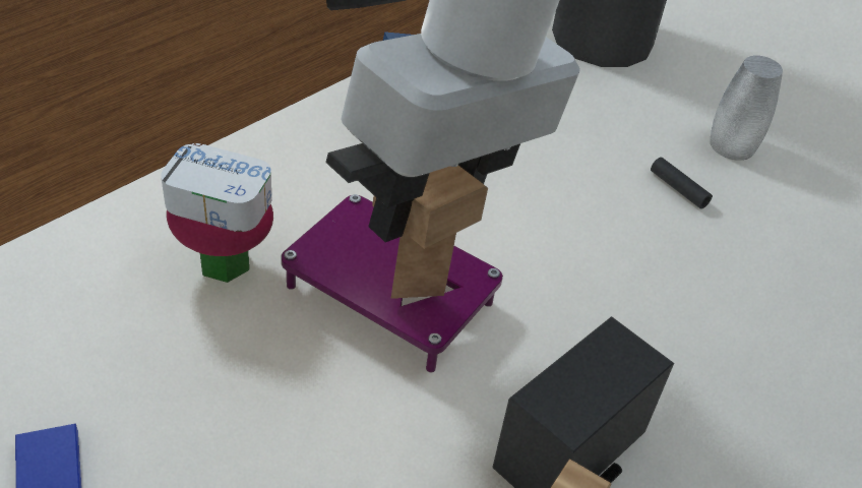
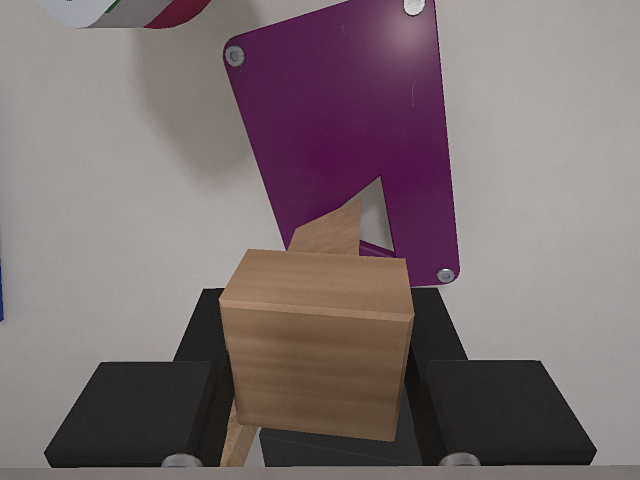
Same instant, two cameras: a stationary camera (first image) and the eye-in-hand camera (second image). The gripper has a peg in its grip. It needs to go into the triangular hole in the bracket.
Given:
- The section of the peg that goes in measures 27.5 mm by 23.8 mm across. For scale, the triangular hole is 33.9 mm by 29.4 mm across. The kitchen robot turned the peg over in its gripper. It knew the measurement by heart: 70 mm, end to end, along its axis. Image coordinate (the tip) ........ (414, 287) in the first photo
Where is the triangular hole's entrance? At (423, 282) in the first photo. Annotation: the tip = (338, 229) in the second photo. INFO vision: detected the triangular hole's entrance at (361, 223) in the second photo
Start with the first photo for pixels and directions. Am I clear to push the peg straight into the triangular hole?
No. Swing the peg's tail end 2° to the left and 5° nearer to the camera, pivoting on its tip. Turn it 14° anticlockwise, as seen from its tail end. Move the peg 4 mm to the right and 7 mm further from the camera. Then slide it straight in.
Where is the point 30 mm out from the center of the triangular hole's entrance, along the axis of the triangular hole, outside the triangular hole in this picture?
(428, 241)
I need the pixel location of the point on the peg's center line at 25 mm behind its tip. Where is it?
(420, 251)
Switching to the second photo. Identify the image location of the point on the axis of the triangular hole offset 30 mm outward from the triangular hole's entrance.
(351, 267)
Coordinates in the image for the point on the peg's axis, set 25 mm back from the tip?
(332, 265)
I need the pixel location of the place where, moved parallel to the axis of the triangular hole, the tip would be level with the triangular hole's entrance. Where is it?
(339, 225)
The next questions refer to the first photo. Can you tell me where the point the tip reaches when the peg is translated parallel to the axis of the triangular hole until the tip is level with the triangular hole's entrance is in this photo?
(413, 292)
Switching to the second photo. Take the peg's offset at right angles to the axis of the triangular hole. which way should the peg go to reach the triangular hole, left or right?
right
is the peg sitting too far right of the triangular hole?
no
